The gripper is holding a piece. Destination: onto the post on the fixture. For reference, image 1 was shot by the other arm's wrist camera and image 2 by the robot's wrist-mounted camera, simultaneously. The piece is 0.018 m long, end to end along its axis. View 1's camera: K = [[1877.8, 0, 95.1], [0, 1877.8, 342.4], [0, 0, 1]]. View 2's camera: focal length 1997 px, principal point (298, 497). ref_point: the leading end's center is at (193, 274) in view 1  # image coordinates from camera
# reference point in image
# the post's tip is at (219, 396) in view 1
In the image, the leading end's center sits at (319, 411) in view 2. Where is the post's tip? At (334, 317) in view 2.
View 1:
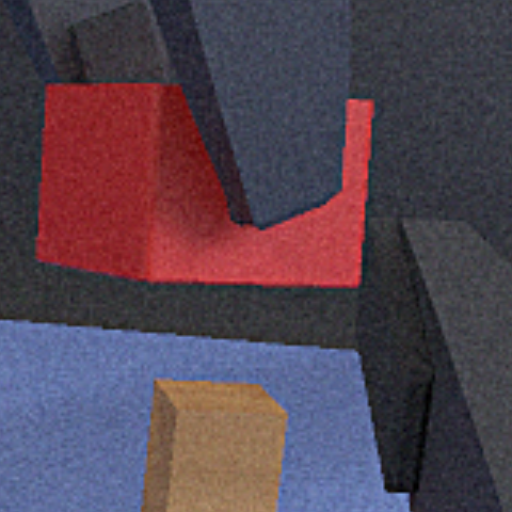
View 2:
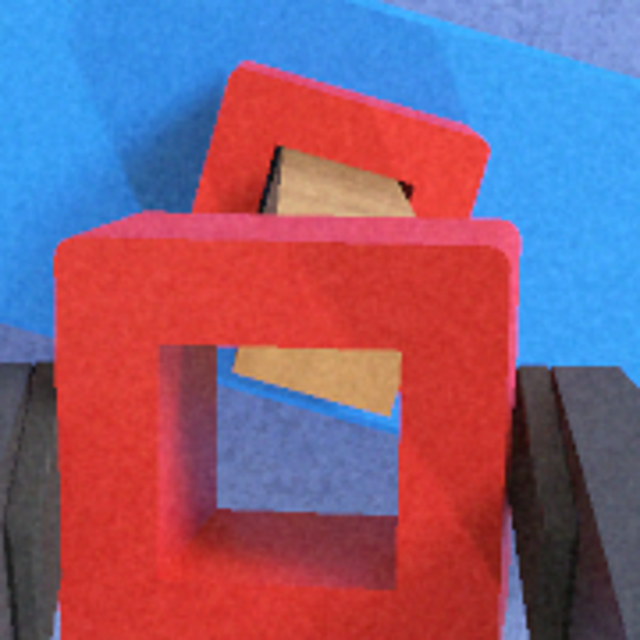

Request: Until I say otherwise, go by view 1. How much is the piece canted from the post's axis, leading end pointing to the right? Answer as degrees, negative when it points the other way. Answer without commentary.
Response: 2.2
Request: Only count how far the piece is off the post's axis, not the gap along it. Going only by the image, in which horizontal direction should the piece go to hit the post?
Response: Rightward
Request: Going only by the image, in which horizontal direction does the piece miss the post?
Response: Leftward
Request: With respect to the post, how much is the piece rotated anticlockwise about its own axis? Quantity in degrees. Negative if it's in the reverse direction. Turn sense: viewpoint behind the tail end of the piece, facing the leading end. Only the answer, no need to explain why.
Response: 15.7
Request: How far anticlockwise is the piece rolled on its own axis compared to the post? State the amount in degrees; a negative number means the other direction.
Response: 15.7
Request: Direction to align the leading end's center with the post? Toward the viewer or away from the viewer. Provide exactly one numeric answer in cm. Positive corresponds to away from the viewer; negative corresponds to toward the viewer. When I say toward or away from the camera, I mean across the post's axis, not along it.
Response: 0.10
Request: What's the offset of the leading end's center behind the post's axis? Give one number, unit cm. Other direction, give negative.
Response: -0.10
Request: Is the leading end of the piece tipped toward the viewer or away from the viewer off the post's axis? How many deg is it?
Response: 7.7° toward
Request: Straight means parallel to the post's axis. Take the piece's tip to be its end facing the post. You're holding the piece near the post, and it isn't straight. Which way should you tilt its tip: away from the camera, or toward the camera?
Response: away
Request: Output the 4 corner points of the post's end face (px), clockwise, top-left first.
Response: (154, 379), (259, 383), (287, 414), (177, 409)
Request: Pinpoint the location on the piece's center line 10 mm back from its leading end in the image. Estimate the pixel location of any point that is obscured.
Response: (200, 171)
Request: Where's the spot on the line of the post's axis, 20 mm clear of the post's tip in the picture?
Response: (241, 197)
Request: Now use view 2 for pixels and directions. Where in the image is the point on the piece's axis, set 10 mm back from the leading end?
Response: (296, 441)
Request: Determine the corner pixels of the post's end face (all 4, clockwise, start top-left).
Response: (277, 214), (437, 260), (389, 417), (232, 372)
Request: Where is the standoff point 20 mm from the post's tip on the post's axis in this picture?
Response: (340, 373)
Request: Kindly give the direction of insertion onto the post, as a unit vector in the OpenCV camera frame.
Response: [0.00, -0.25, 0.97]
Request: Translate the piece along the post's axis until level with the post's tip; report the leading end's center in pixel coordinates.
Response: (317, 373)
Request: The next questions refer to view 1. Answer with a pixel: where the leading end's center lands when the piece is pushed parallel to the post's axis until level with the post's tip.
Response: (180, 394)
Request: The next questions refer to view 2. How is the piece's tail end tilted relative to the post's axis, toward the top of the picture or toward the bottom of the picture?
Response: up
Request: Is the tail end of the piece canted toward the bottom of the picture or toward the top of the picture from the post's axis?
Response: up
